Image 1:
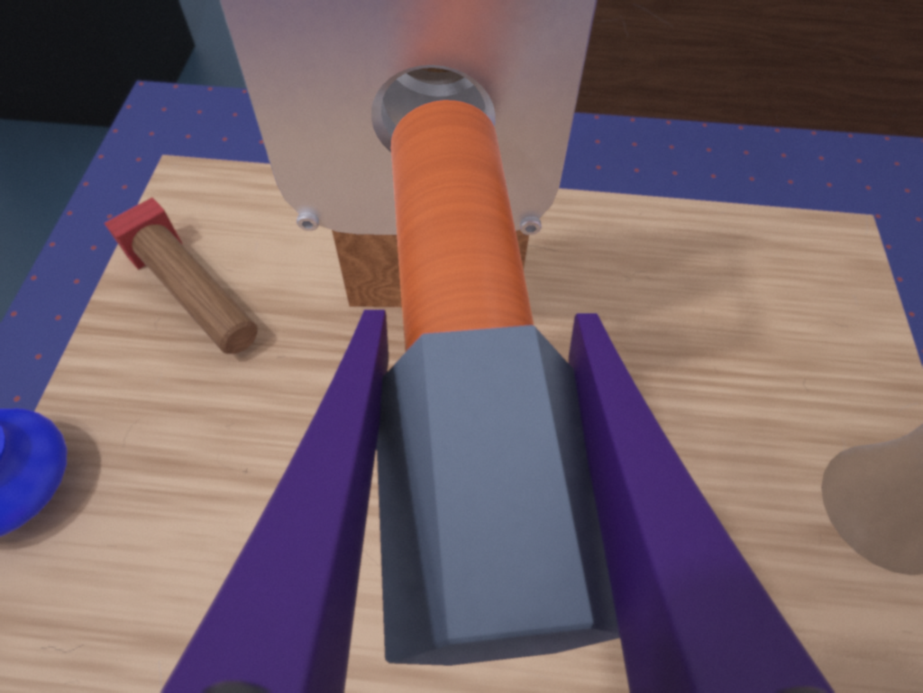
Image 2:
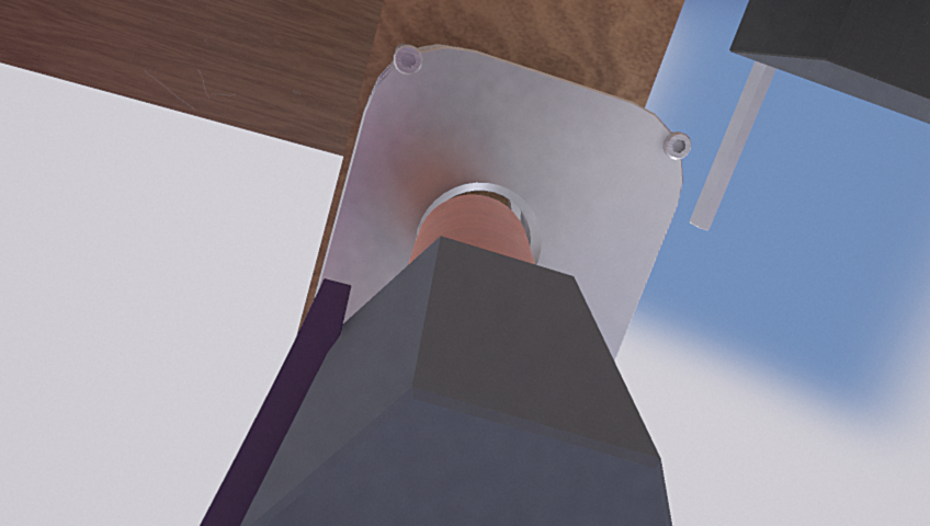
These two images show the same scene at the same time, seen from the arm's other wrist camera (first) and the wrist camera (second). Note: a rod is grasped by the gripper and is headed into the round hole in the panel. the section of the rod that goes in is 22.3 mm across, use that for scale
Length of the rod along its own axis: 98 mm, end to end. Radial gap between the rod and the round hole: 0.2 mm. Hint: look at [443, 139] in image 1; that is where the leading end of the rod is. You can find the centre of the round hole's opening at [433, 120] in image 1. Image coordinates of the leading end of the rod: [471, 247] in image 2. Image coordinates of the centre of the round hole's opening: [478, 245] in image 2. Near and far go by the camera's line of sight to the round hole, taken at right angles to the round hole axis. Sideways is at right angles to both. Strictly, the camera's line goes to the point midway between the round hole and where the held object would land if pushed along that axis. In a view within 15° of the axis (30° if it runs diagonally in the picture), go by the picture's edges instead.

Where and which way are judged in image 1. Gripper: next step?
Swing the rod's back end 6.5 degrees left, pivoting on its tip. Move the rod 2.3 mm left. Then push it straight in.
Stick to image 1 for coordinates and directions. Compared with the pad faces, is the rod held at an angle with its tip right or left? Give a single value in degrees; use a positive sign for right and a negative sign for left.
-6.5
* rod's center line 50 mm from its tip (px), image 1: [469, 339]
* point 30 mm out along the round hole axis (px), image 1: [428, 226]
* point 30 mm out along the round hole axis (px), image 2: [499, 295]
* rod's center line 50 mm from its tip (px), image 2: [471, 340]
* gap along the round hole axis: 5.1 mm
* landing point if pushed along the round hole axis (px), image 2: [469, 240]
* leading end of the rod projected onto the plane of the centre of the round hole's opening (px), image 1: [443, 122]
